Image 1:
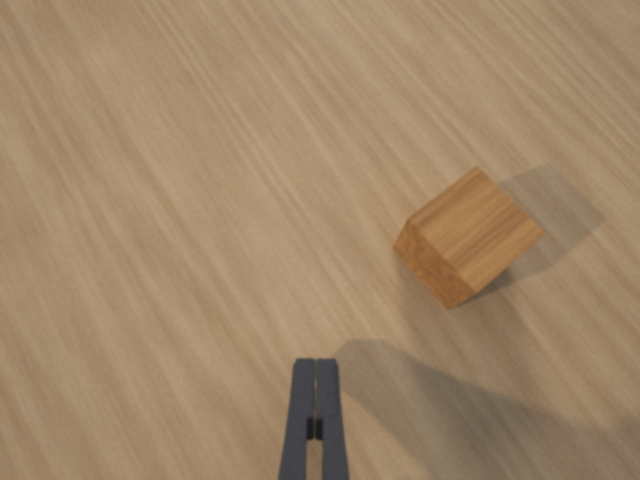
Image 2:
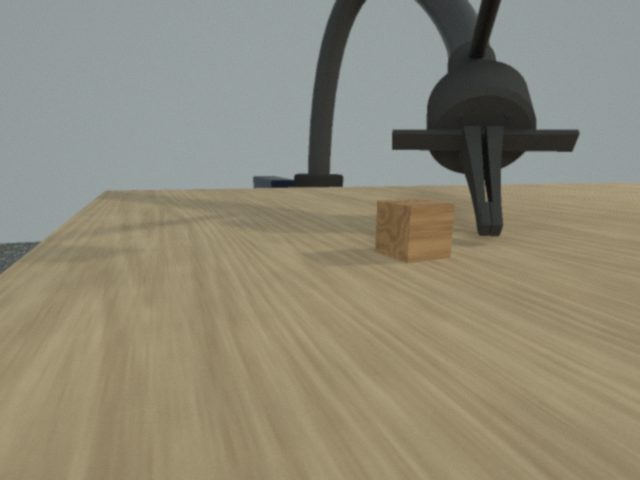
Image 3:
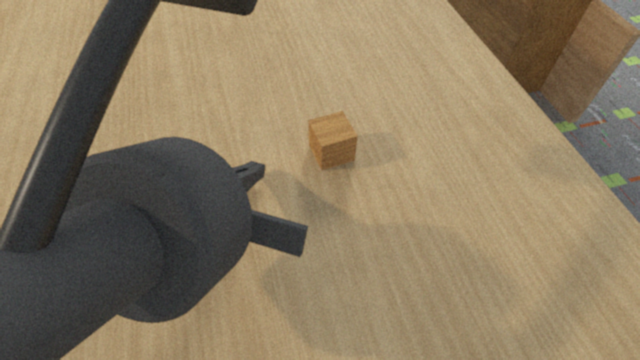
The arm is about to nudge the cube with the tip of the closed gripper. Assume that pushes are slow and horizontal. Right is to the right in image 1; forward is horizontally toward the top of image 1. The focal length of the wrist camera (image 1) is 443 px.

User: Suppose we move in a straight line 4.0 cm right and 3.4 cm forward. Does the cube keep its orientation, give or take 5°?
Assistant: Yes.

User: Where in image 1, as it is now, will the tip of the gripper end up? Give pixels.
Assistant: [432, 265]
